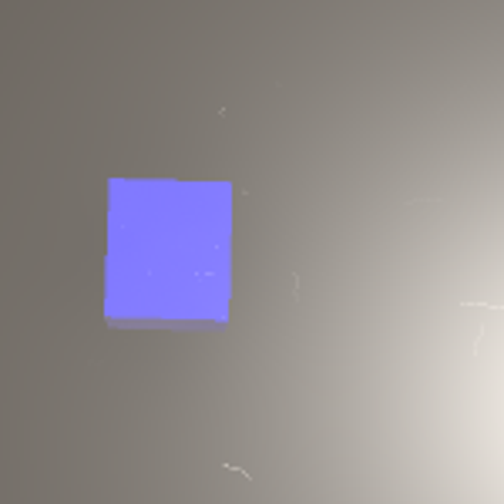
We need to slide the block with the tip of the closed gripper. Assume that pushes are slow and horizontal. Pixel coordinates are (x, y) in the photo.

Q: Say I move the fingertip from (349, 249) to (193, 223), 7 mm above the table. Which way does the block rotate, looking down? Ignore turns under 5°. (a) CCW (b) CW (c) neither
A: a
